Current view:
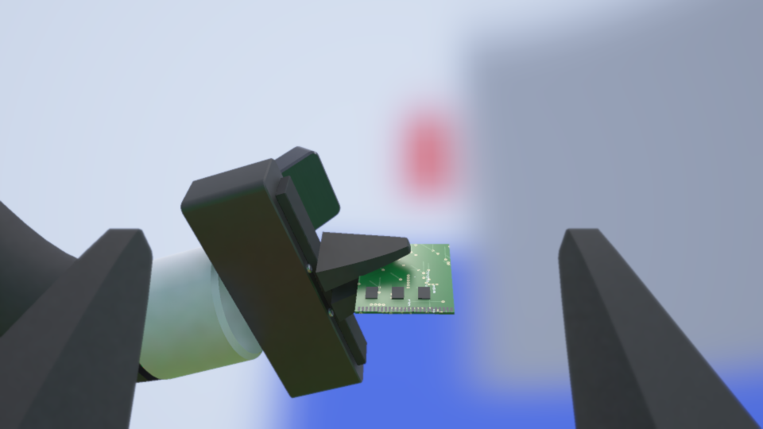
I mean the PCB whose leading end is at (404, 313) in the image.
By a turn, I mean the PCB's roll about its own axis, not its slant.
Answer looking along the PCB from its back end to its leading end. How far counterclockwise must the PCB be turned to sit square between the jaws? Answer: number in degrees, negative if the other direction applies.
-16.6

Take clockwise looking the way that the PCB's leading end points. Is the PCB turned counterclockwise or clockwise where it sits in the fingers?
Counterclockwise

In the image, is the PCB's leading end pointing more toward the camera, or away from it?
Toward
